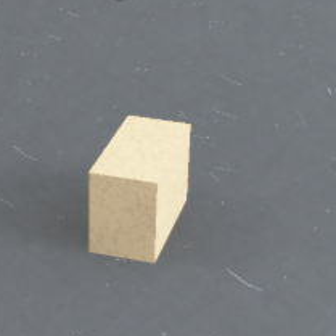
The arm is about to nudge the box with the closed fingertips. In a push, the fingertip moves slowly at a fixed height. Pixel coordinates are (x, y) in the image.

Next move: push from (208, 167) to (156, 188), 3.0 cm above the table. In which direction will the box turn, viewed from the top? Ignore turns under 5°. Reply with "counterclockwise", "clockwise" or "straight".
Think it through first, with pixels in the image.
In the image, it goes mostly left.
The center of mass is at (141, 186). Projected to the push's height, it's at (141, 177).
The push's line passes below the center of mass.
Pushing left, below the center of mass, turns it clockwise.
Answer: clockwise
